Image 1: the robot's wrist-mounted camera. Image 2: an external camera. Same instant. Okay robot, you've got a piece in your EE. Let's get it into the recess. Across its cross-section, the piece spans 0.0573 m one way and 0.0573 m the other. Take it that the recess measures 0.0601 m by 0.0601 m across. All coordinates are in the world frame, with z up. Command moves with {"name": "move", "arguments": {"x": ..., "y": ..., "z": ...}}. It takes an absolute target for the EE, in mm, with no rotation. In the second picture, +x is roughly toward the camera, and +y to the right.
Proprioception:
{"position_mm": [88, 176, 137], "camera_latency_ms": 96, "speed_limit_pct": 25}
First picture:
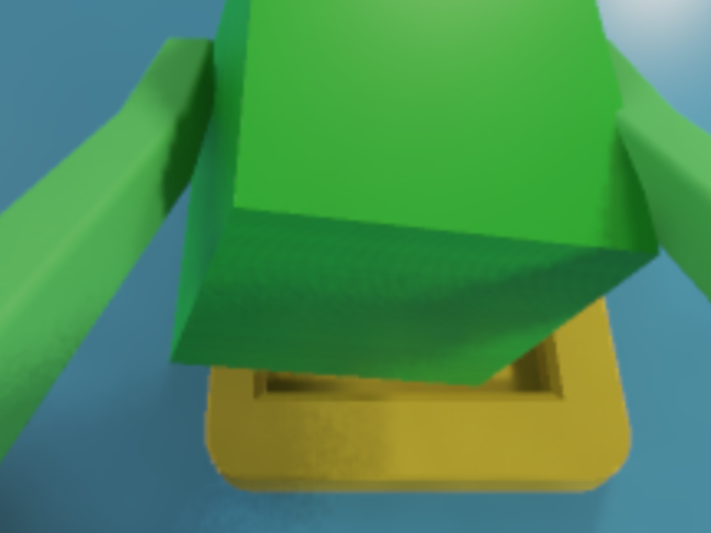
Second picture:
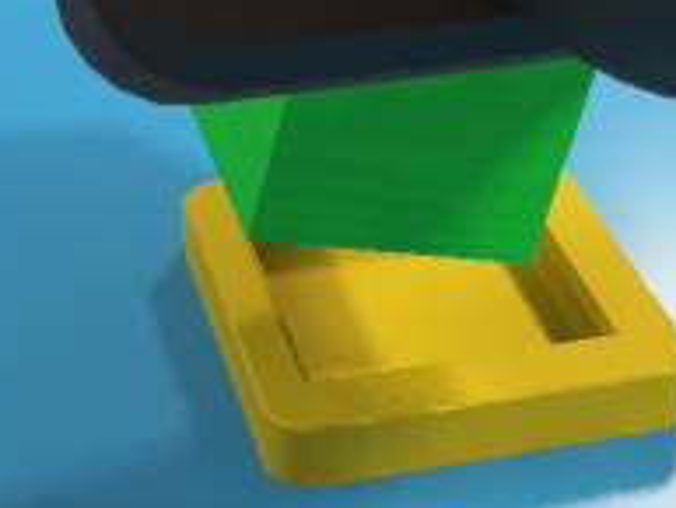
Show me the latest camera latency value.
96 ms
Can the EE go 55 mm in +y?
{"name": "move", "arguments": {"x": 88, "y": 231, "z": 137}}
